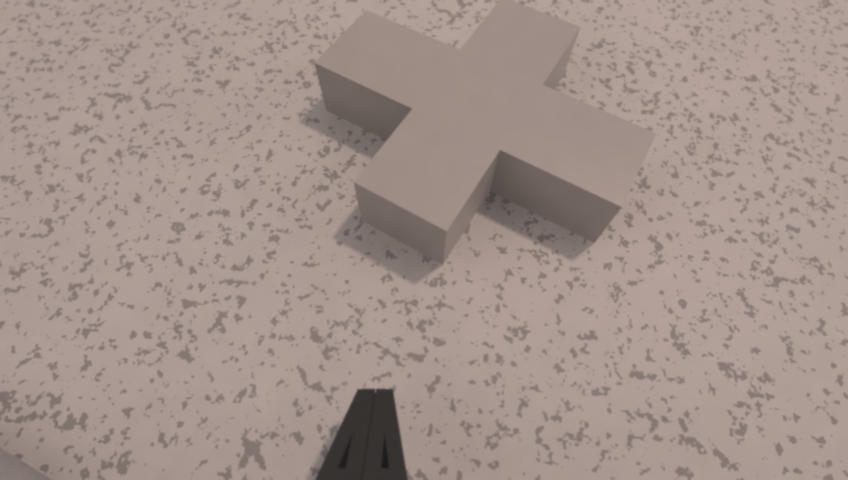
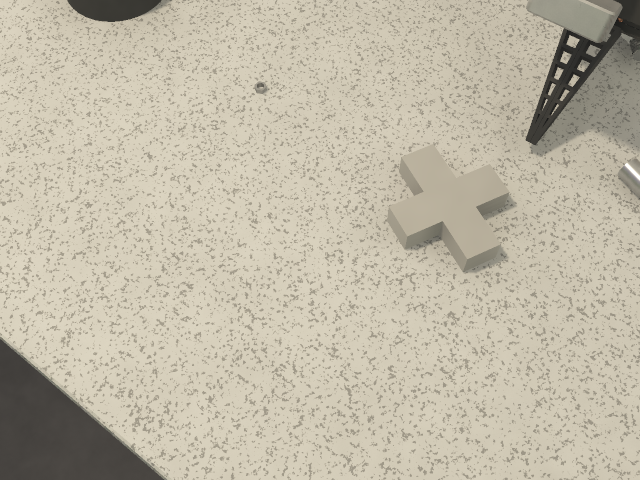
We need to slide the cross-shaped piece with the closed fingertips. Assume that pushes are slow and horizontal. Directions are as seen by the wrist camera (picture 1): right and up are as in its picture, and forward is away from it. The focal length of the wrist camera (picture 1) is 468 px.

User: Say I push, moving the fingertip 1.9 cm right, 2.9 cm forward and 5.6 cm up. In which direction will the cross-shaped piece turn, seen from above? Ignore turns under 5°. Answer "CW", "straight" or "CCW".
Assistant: straight
